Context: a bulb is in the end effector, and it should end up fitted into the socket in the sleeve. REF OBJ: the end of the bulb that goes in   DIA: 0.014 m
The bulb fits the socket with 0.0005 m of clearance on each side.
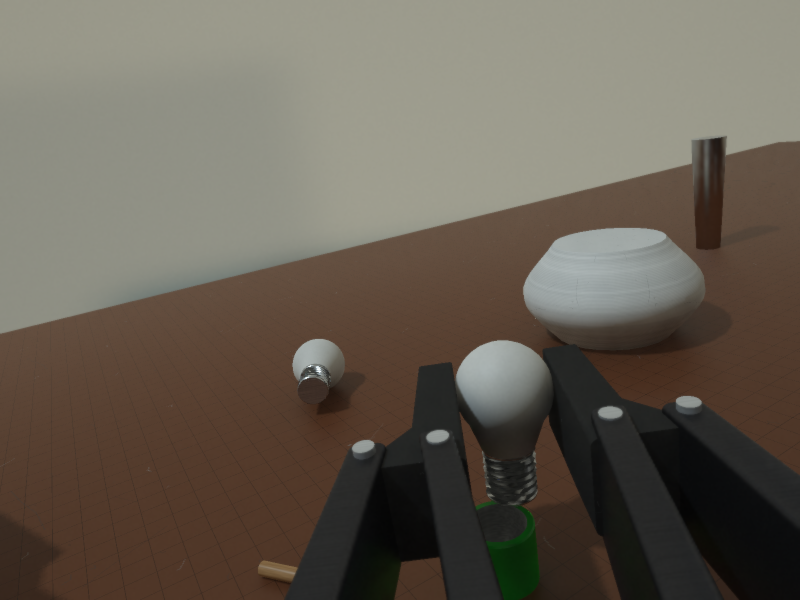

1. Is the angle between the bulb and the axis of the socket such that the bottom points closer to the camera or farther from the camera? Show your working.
Bottom at (511, 492)
30 mm back along its center line: (503, 388)
If it were straight, that would be at (501, 390)
The difference has a component of 2.5 px farther from the camera
At about 1.75 px/mm, that's 2.5 / 1.75 = 1.4 mm
Its top leans asin(1.4 / 30) = 3° that way, so its bottom points closer to the camera
Answer: closer
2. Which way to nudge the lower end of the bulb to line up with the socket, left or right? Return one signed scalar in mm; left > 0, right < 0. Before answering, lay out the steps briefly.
Bottom at (511, 492), socket at (497, 522)
Gap along the axis ≈ 3.0 mm
Pushed straight in, it lands at (512, 502)
Its miss has a component of 17.4 px right
Scale that way ≈ 3.85 px/mm
Offset = 17.4 / 3.85 = 4.5 mm
Answer: 4.5
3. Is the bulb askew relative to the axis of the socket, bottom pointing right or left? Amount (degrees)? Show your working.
Bottom at (511, 492)
30 mm back along its center line: (503, 388)
If it were straight, that would be at (501, 390)
The difference has a component of 2.4 px right
At about 3.99 px/mm, that's 2.4 / 3.99 = 0.6 mm
Its top leans asin(0.6 / 30) = 1° that way, so its bottom points left
Answer: left, 1°
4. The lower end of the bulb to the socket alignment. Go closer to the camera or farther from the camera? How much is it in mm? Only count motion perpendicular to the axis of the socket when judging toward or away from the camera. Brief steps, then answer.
Bottom at (511, 492), socket at (497, 522)
Gap along the axis ≈ 3.0 mm
Pushed straight in, it lands at (512, 502)
Its miss has a component of 18.9 px farther from the camera
Scale that way ≈ 2.43 px/mm
Offset = 18.9 / 2.43 = 7.8 mm
Answer: closer, 7.8 mm
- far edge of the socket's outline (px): (496, 504)
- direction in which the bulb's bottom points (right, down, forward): [0.12, 0.96, 0.24]
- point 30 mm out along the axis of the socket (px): (485, 417)
